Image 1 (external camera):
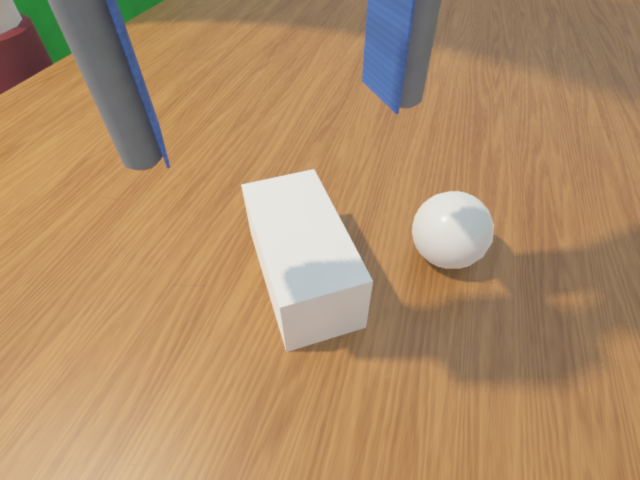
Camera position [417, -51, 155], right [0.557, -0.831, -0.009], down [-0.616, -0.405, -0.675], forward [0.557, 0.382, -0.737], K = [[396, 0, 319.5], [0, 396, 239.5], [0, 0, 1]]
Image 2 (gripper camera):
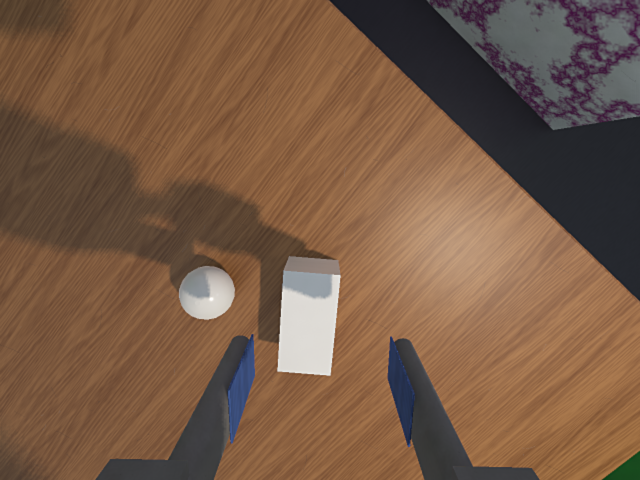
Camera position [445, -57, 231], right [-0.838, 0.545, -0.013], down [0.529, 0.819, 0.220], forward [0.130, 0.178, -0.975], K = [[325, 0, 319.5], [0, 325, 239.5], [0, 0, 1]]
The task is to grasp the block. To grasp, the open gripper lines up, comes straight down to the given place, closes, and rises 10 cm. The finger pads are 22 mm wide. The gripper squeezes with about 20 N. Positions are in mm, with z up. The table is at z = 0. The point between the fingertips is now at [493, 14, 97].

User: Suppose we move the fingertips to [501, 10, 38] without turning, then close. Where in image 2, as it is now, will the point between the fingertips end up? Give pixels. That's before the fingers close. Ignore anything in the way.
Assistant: [308, 305]

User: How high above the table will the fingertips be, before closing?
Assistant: 38 mm

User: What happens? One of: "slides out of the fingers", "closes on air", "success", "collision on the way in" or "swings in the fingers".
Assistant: closes on air

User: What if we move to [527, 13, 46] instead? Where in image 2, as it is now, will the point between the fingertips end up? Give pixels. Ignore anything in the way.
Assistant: [276, 335]

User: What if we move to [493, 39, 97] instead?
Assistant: [349, 397]

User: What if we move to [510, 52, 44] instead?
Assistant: [331, 368]

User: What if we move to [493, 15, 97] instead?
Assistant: [323, 358]

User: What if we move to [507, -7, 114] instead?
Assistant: [263, 358]

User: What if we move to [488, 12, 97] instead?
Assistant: [328, 349]

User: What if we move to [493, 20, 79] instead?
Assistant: [328, 346]

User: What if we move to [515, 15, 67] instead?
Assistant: [290, 347]
